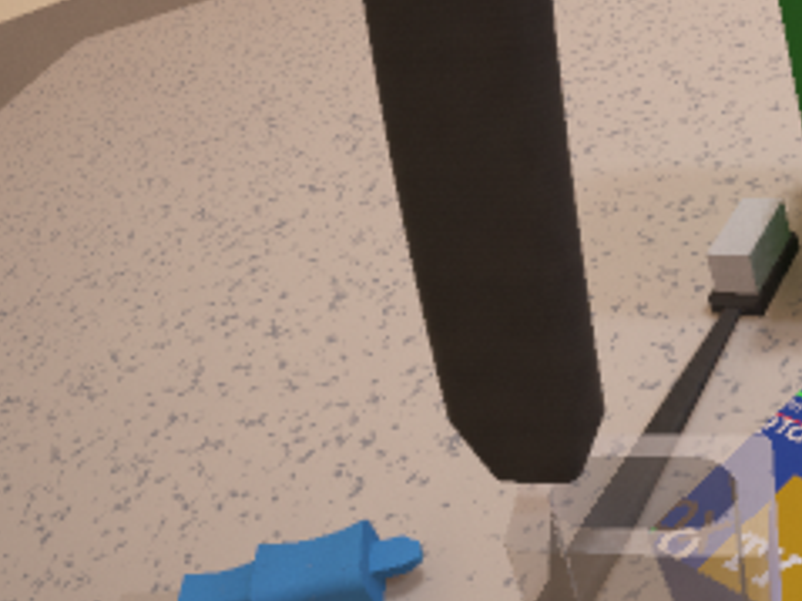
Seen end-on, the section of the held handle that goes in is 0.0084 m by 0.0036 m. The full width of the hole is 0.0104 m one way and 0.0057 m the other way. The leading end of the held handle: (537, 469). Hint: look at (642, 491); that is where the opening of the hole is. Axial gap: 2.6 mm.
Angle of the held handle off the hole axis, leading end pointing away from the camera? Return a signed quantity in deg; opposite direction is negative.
-3
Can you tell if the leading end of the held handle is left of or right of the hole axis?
Left
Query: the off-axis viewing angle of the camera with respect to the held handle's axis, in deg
50 degrees
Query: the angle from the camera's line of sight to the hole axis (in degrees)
45 degrees
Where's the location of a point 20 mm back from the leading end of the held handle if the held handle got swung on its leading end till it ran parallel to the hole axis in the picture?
(464, 135)
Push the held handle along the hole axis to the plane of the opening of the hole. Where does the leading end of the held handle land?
(545, 502)
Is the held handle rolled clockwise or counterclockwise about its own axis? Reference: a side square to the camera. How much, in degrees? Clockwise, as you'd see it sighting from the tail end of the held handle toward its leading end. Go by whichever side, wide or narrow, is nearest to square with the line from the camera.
Clockwise, 20 degrees
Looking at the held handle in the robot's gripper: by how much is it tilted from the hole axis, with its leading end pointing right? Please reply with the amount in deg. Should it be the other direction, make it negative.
-1
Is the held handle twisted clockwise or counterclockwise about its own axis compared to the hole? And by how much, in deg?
0 degrees
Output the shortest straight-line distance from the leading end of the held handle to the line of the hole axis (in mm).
5 mm
